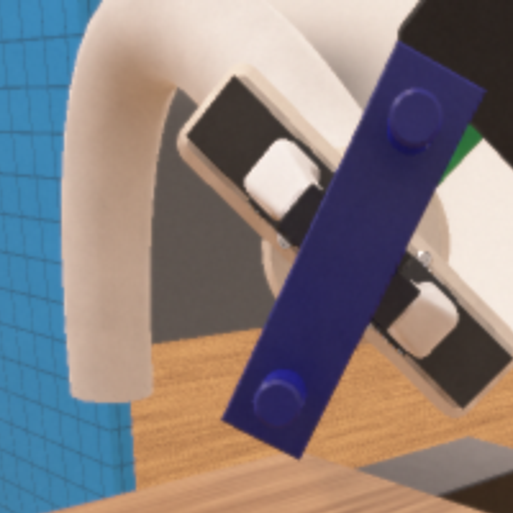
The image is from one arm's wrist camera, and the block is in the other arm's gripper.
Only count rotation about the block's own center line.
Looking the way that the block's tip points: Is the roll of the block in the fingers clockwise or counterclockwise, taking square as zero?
clockwise
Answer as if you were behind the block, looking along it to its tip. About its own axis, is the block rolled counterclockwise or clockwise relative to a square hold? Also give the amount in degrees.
clockwise, 16°
